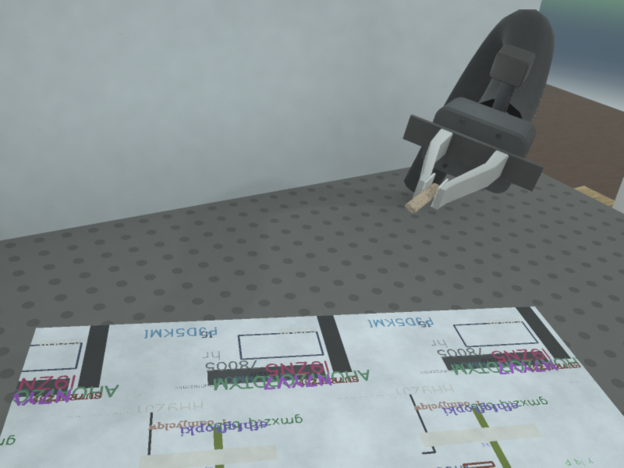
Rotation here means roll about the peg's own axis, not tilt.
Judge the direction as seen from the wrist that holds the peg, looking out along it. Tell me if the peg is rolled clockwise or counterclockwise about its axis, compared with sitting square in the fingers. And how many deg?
15 degrees counterclockwise
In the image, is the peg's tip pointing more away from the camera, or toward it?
Toward
